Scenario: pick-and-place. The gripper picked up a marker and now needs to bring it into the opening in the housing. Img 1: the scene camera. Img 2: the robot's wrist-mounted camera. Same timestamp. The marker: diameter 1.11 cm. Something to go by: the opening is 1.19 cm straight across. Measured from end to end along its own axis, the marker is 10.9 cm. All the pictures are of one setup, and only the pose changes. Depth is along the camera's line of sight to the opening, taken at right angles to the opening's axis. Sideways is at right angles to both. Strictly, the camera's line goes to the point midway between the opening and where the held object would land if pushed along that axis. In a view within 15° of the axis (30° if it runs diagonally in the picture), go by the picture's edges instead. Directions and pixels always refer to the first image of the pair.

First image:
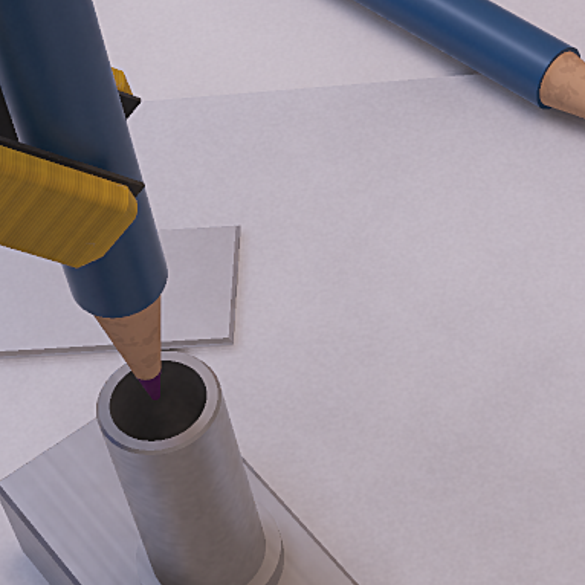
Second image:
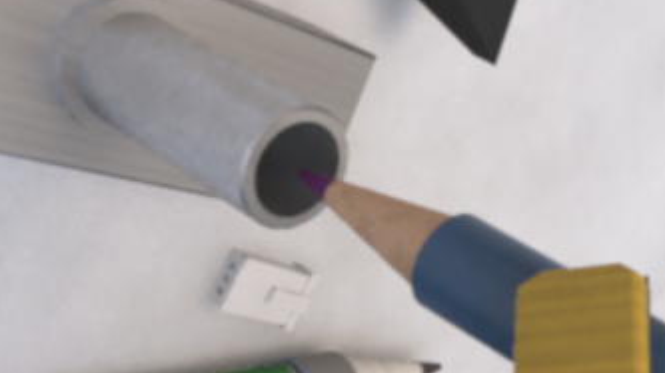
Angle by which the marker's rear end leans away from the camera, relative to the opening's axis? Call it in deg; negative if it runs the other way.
-2

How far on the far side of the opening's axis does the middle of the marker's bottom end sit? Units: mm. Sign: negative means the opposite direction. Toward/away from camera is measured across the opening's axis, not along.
0

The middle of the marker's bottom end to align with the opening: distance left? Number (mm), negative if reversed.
0
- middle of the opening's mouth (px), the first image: (158, 400)
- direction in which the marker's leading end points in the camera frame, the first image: [0.05, 0.58, 0.81]
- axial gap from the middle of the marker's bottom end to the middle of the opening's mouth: 1 mm

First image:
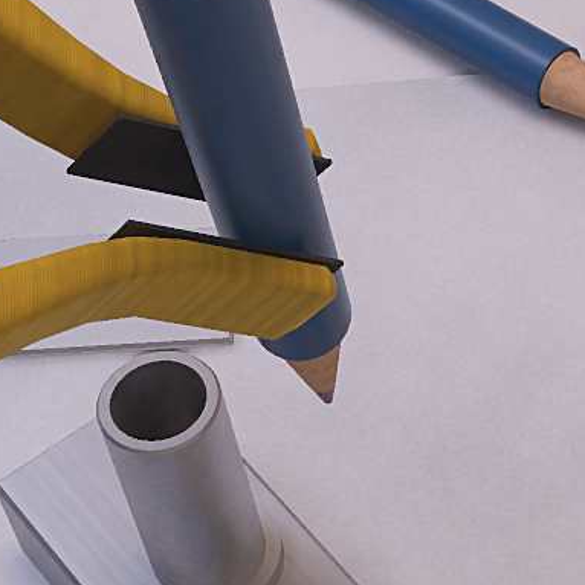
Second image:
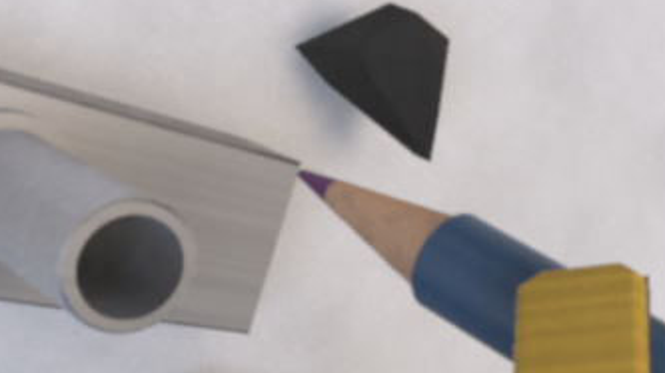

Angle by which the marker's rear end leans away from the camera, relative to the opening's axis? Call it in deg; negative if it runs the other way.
-12

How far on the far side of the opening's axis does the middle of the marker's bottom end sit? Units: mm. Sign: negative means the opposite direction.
-9

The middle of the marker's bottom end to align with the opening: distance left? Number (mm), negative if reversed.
+19
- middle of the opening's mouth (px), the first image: (158, 400)
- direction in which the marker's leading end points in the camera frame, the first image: [0.05, 0.42, 0.91]
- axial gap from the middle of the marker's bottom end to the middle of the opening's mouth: 2 mm

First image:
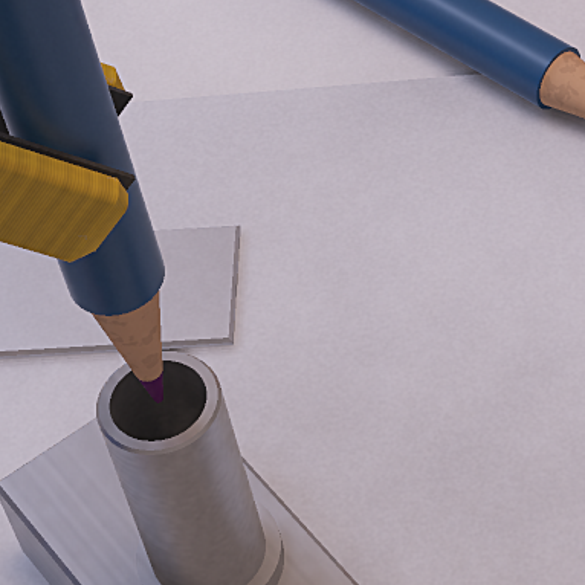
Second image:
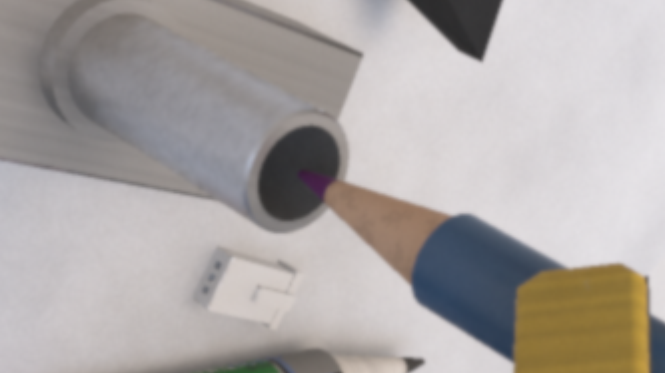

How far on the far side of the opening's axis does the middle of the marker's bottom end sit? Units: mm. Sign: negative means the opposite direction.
0

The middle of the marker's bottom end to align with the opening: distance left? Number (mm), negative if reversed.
0
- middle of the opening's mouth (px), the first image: (158, 400)
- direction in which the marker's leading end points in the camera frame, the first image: [0.08, 0.60, 0.80]
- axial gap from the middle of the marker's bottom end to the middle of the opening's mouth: 0 mm

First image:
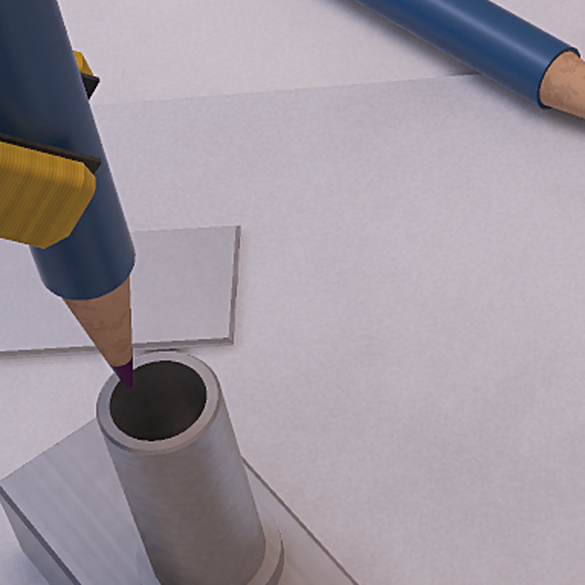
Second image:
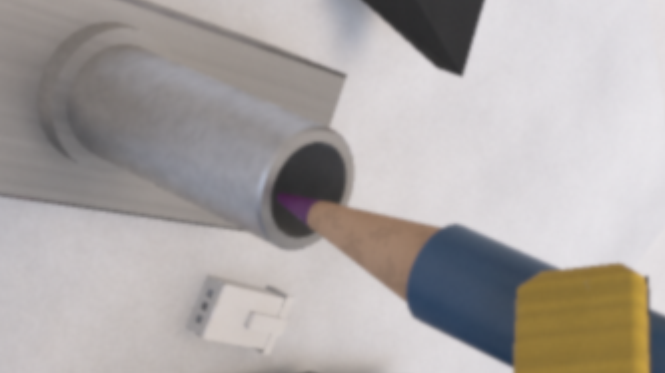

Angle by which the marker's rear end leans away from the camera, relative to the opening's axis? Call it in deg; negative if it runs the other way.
0

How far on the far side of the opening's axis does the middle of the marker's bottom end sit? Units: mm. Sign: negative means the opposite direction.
+4

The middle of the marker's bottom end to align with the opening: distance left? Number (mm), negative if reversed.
-3
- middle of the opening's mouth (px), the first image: (158, 400)
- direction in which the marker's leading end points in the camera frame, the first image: [0.07, 0.60, 0.80]
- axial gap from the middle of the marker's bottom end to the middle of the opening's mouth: 0 mm

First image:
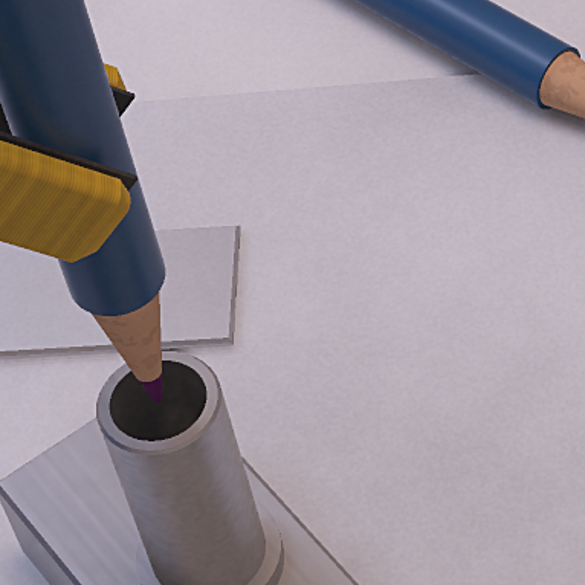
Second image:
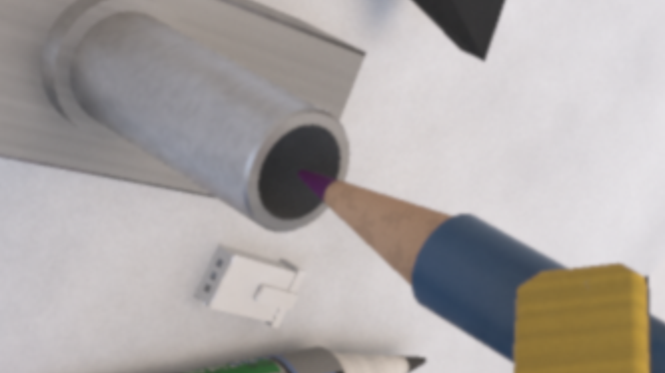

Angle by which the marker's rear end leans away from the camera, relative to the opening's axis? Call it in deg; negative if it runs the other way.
0

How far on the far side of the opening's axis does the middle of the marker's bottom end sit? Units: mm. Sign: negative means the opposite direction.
0

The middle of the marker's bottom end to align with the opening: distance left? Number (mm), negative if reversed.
0
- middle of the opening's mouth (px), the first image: (158, 400)
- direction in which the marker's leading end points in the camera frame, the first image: [0.07, 0.60, 0.80]
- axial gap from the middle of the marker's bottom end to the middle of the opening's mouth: 0 mm

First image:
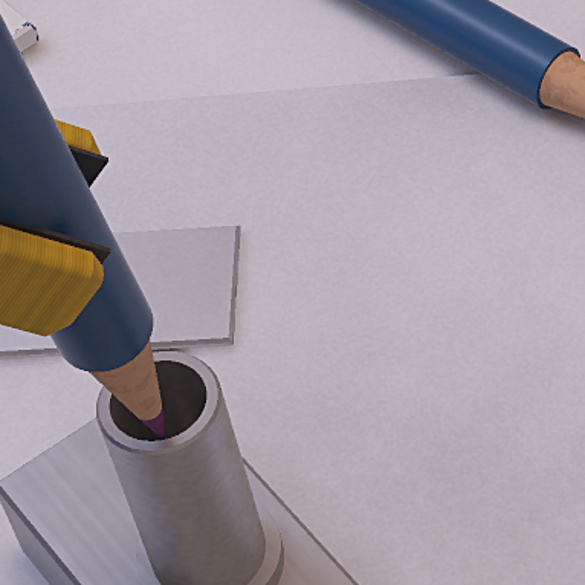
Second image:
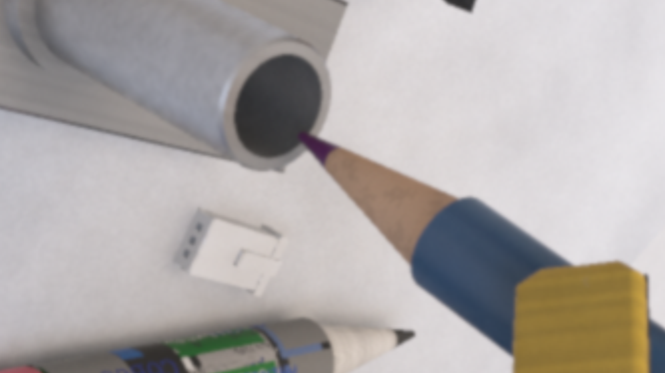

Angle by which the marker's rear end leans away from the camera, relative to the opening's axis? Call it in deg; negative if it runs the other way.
-4

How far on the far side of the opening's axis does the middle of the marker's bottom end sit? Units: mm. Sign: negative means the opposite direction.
-5
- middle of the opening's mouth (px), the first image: (158, 400)
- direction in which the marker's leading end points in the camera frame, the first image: [0.14, 0.52, 0.84]
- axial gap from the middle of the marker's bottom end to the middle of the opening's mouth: 0 mm
